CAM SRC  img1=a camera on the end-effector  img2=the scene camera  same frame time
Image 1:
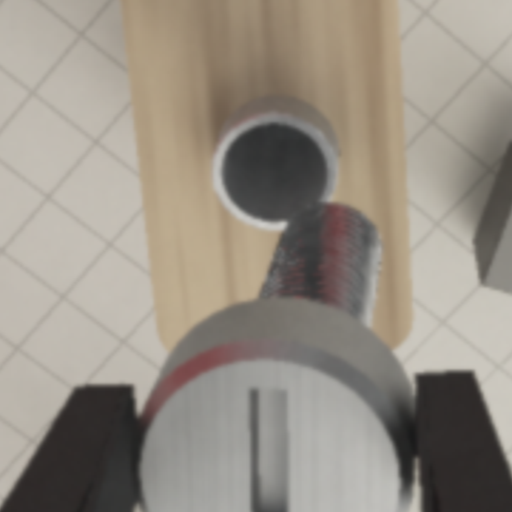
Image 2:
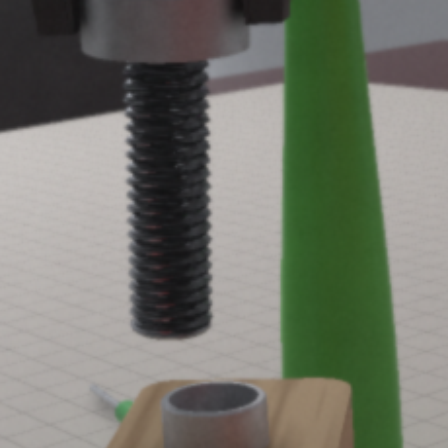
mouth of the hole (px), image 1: (274, 173)
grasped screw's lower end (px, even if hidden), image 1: (330, 248)
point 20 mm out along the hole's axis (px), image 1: (265, 225)
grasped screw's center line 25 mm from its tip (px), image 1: (312, 317)
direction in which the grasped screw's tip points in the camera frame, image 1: [0.06, -0.25, 0.97]
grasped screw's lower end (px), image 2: (171, 326)
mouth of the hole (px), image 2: (213, 396)
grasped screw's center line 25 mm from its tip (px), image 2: (168, 200)
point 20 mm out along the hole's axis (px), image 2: (206, 293)
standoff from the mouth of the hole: 11.4 mm
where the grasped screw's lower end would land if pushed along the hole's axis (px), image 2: (175, 383)
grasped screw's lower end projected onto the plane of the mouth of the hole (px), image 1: (332, 218)
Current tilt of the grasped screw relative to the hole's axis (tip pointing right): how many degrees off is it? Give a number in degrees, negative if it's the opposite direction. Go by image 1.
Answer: 4.3
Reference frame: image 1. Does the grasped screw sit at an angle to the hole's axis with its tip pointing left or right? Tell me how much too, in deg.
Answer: 4.3° right
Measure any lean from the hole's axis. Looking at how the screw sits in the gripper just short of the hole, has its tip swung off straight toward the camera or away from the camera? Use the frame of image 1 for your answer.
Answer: Its tip has swung 3.0° away from the camera.
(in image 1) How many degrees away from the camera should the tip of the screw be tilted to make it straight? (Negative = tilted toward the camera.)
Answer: -3.0°
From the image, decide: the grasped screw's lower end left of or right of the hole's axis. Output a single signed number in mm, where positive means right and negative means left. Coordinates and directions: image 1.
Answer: 9.9
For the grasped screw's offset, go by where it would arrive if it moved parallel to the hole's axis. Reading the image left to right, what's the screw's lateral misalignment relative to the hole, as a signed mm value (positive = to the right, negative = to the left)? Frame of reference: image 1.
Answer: +9.9 mm
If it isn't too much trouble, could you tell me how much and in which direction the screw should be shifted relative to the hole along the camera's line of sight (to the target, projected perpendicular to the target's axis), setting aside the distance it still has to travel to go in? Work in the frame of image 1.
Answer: 6.5 mm toward the camera
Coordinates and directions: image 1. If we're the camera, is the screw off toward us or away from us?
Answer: away from us
